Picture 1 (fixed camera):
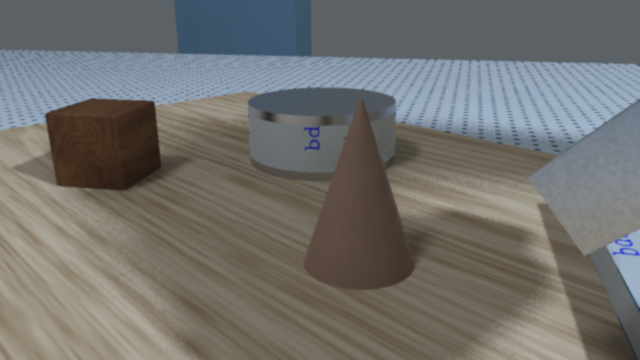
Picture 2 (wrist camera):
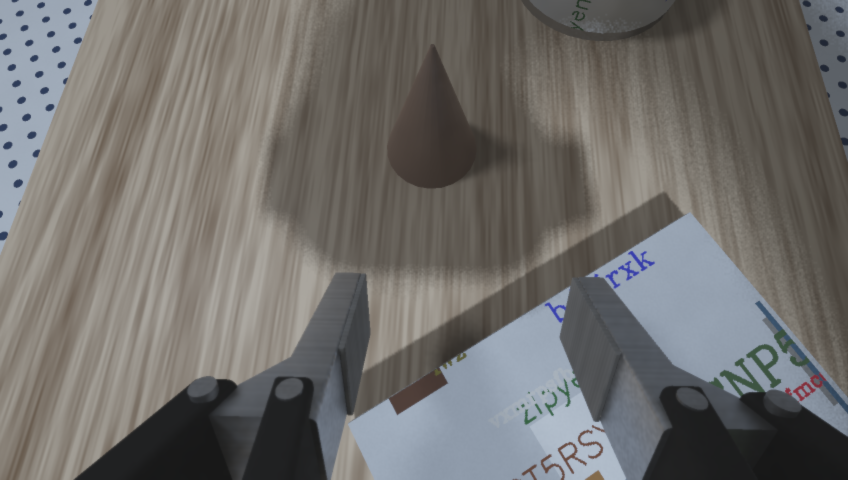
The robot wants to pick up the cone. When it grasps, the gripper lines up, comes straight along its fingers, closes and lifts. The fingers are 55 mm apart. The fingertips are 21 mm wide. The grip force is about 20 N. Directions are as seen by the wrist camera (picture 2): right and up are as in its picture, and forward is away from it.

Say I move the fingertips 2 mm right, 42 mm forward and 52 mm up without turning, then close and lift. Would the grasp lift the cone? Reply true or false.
false

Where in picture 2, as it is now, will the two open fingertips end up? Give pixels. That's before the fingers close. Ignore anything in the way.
(390, 152) and (532, 154)

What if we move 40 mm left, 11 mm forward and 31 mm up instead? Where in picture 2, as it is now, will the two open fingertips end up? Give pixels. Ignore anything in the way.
(245, 197) and (421, 199)

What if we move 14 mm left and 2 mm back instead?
(316, 305) and (516, 309)

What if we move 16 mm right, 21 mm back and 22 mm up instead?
(427, 223) and (671, 227)

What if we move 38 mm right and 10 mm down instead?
(503, 338) and (700, 342)

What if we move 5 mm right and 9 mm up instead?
(385, 272) and (582, 275)

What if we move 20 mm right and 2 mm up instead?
(440, 298) and (637, 302)
